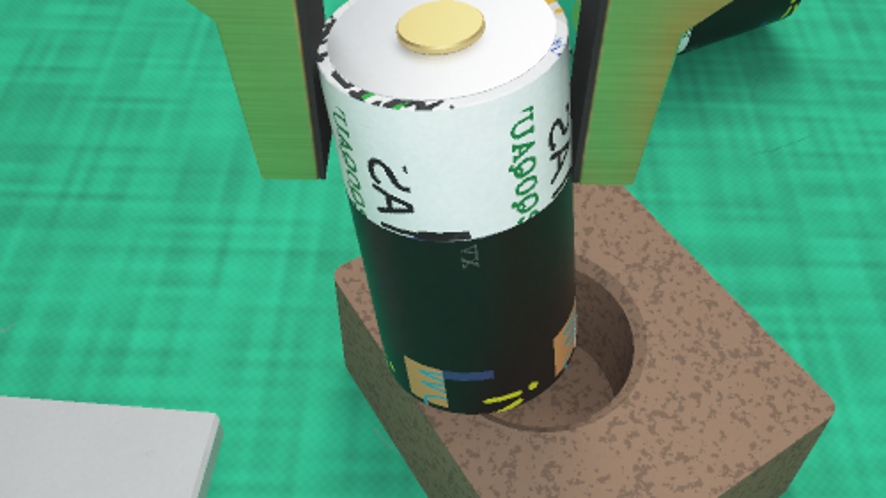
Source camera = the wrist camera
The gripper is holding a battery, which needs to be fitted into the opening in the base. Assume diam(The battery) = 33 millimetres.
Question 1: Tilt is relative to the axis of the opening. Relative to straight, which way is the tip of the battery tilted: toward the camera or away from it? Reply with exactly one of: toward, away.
toward
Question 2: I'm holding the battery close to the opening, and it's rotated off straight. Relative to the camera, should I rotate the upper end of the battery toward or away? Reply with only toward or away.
toward
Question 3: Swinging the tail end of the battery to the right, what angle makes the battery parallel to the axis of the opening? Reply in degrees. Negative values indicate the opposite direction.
+7
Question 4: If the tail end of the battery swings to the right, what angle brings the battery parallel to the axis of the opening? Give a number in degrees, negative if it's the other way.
+7
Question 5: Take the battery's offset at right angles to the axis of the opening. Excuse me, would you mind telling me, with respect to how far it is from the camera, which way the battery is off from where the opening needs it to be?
Too near the camera
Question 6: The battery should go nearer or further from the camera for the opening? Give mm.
Further, 4.4 mm.
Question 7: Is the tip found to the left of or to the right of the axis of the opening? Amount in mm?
left, 10.1 mm
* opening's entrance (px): [538, 332]
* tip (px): [480, 333]
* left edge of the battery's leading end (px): [385, 331]
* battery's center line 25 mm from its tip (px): [466, 229]
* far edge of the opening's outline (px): [544, 255]
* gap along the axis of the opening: 4.1 mm
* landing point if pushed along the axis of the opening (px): [479, 346]
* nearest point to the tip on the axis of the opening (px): [540, 319]
